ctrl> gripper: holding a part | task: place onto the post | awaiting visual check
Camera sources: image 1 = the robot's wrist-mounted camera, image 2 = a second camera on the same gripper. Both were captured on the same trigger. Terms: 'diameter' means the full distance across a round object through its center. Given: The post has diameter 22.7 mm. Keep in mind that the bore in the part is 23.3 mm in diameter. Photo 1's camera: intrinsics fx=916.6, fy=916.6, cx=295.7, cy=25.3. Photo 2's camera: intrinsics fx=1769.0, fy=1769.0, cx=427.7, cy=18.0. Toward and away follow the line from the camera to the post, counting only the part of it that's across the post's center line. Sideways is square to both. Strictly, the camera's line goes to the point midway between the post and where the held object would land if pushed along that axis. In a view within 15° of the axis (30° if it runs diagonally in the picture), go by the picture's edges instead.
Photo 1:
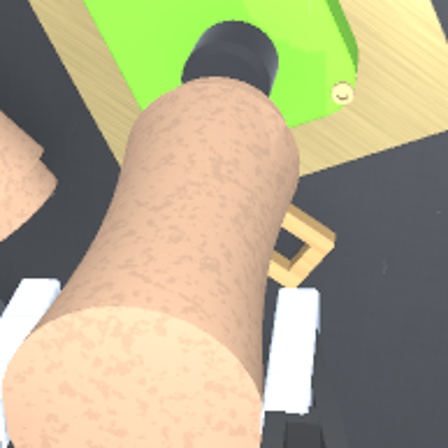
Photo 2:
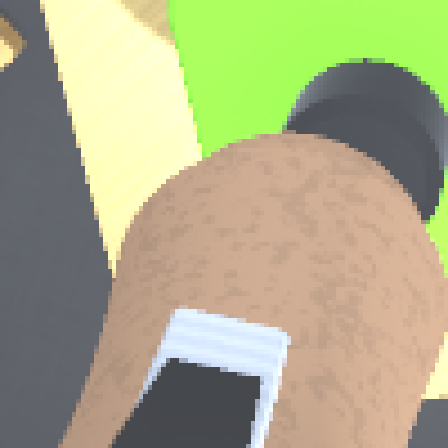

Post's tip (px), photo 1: (224, 86)
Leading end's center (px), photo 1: (219, 141)
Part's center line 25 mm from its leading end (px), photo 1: (201, 199)
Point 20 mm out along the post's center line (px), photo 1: (207, 125)
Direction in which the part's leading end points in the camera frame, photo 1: [0.07, -0.35, 0.93]
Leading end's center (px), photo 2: (294, 256)
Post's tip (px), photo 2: (354, 182)
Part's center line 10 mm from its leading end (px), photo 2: (281, 298)
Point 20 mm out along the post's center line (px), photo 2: (332, 247)
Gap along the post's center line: 19.6 mm
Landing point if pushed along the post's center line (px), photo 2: (318, 192)
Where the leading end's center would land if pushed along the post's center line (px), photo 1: (235, 102)

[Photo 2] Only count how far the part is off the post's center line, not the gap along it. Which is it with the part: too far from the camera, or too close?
Too far from the camera, 3.0 mm.

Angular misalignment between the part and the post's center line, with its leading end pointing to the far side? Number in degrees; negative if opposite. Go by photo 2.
-3
